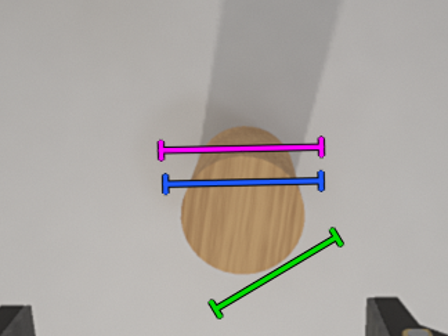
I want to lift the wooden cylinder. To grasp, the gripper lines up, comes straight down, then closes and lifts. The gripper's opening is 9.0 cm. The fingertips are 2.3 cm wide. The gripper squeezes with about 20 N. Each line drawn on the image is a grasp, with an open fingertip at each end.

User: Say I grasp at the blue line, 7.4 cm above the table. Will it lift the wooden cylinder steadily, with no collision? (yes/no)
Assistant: yes
